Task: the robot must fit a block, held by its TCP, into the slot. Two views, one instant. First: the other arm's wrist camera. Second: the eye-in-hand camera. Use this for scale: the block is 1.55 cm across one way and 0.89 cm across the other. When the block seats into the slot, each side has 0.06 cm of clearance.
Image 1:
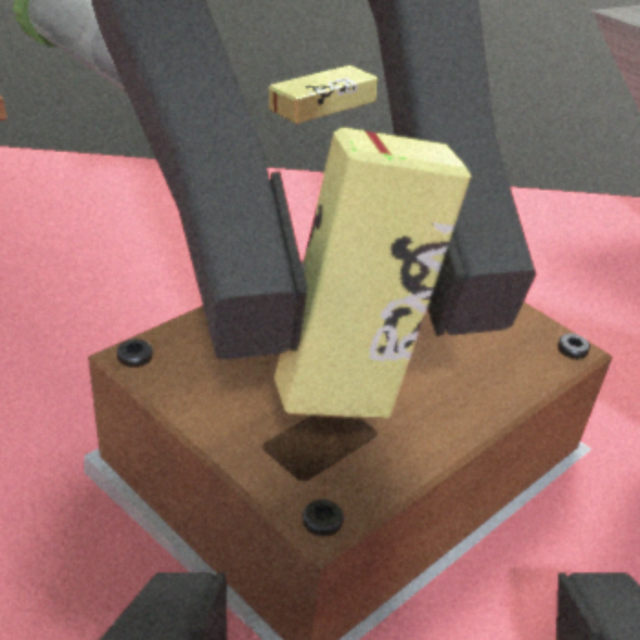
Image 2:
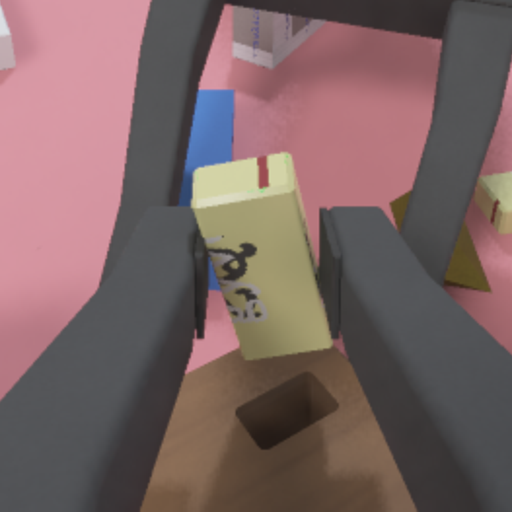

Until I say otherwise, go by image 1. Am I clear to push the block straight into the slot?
Not yet. Tilt the block's back end 8° left and 9° toward the camera, pivoting on its leading end. Twist it 31° counterclockwise, as seen from its back end. Move the block 1 mm left and 5 mm away from the camera. Then slide it straight in.
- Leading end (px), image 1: (331, 401)
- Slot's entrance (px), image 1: (320, 439)
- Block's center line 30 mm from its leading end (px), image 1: (387, 206)
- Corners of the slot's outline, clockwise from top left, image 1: (258, 446), (337, 399), (381, 434), (302, 484)
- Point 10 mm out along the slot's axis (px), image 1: (326, 392)
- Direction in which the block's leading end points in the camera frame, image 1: [-0.25, 0.82, 0.52]
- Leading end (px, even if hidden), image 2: (287, 335)
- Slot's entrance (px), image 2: (287, 408)
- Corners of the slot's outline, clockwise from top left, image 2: (232, 410), (309, 368), (342, 407), (262, 453)
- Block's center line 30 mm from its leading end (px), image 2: (251, 212)
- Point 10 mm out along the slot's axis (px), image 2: (286, 367)
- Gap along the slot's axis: 13 mm
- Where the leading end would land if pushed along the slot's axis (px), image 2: (288, 386)
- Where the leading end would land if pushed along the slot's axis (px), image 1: (324, 462)
